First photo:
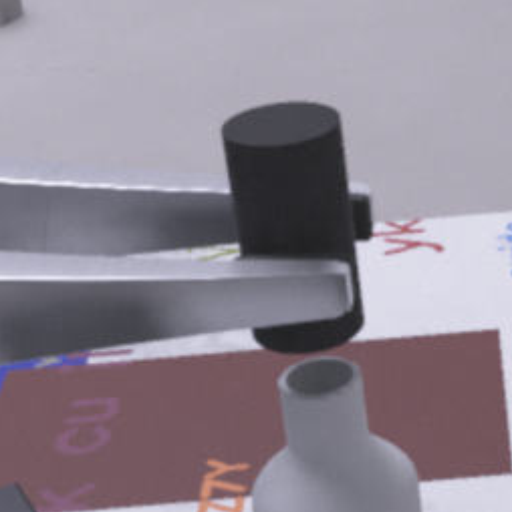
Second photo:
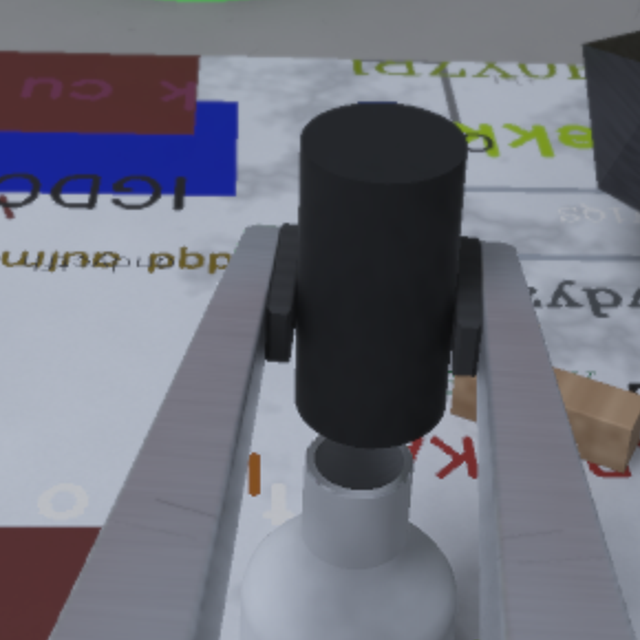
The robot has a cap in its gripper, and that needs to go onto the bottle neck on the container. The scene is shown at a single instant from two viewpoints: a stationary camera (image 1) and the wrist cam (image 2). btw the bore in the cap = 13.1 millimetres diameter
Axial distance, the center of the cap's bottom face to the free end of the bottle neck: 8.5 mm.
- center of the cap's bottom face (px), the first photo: [308, 327]
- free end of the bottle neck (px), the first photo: [319, 376]
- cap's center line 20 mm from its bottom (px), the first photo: [291, 199]
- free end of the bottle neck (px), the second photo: [359, 459]
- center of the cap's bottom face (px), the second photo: [370, 400]
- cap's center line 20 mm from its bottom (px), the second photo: [378, 240]
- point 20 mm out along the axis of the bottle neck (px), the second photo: [370, 308]
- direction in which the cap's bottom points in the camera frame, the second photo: [-0.04, 0.87, 0.49]
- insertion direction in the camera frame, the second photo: [-0.06, 0.87, 0.49]
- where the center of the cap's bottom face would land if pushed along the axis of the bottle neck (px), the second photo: [365, 462]
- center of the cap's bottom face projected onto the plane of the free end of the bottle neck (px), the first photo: [315, 379]

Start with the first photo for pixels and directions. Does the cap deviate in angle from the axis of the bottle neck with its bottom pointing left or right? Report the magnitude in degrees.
0 degrees

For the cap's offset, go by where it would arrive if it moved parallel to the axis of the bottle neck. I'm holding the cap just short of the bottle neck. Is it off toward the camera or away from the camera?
It's off toward the camera.

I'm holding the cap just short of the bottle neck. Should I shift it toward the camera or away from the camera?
I should shift it away from the camera.

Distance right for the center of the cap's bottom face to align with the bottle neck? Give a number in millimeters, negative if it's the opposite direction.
0.6

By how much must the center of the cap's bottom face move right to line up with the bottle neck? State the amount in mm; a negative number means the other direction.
0.6

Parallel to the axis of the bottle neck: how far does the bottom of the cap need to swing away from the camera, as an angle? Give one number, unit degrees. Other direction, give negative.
1

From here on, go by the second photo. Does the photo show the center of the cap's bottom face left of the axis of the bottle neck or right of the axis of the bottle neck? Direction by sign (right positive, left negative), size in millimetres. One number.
0.7

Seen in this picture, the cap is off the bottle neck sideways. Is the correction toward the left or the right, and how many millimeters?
Toward the left, 0.7 mm

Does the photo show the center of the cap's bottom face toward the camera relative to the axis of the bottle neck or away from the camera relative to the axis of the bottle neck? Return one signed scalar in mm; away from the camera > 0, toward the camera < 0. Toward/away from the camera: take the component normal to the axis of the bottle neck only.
-0.4

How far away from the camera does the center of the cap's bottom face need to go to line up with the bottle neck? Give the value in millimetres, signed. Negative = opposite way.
0.4
